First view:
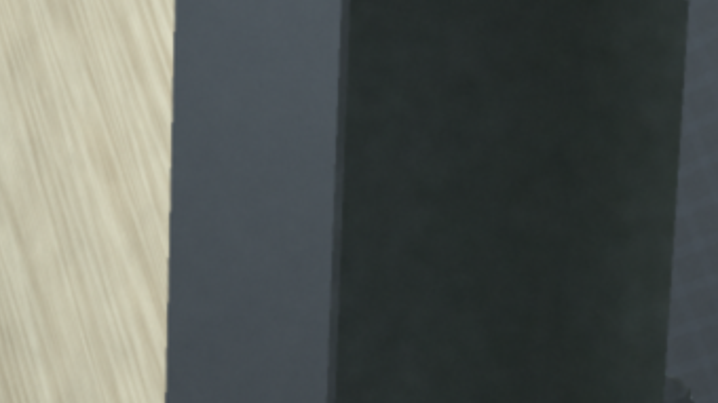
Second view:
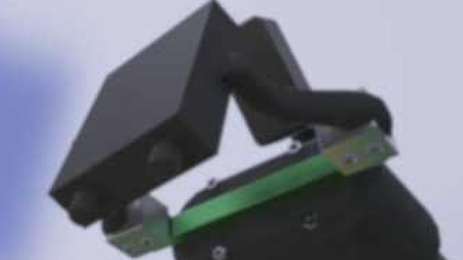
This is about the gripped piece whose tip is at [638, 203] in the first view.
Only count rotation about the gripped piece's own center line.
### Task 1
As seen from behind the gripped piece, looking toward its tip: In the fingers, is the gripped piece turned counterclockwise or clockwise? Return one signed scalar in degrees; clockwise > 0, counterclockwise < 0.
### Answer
5

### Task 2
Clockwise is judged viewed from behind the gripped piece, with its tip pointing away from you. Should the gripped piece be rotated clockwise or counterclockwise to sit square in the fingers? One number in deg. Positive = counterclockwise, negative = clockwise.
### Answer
5
